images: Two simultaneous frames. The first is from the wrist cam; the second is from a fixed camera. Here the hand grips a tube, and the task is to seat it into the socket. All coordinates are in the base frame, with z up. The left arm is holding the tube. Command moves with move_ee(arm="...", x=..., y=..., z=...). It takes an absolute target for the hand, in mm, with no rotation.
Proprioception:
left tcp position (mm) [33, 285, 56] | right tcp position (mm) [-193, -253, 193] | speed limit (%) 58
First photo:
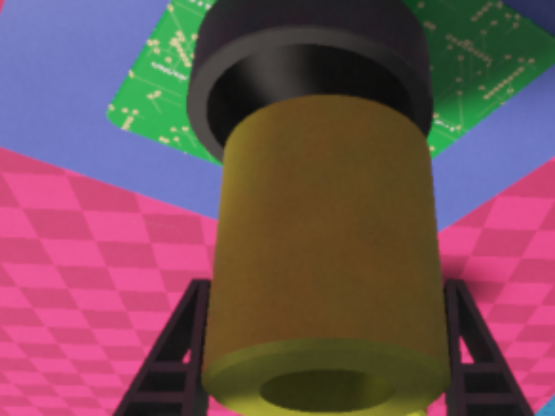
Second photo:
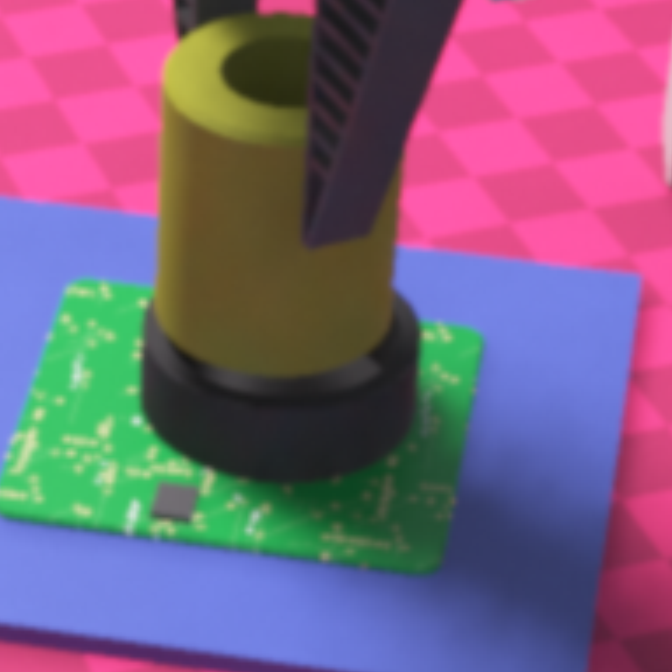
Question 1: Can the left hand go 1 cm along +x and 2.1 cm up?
move_ee(arm="left", x=43, y=285, z=77)
